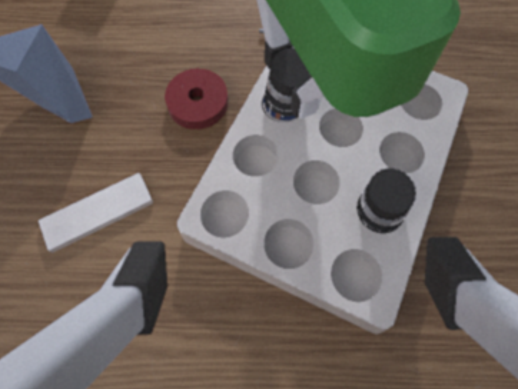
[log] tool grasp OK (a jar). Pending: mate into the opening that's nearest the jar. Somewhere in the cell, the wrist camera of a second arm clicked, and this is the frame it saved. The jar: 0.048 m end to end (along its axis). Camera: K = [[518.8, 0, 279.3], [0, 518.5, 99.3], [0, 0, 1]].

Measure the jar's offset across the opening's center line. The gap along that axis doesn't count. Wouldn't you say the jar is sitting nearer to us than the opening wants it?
Yes
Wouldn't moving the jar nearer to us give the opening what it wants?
No
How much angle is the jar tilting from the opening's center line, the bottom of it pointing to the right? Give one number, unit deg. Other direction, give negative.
-5
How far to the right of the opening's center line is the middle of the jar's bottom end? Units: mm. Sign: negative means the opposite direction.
+1
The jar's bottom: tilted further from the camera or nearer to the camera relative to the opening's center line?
further
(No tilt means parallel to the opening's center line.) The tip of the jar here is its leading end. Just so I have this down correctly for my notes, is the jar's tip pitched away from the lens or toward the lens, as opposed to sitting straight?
Away
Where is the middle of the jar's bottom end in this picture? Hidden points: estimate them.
(283, 105)
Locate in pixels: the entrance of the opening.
(282, 103)
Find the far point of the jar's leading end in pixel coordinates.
(284, 89)
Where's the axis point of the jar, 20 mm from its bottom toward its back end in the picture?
(287, 90)
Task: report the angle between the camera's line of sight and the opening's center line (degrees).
30
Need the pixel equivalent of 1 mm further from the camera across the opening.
1.3
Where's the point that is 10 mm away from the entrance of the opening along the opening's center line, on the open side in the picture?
(283, 95)
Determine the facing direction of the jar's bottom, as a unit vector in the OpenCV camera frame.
[-0.11, 0.45, 0.89]
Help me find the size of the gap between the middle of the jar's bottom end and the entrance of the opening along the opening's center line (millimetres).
3
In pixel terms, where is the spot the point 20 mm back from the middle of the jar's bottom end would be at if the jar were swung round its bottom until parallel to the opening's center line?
(284, 88)
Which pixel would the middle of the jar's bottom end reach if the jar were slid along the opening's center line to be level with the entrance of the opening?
(283, 107)
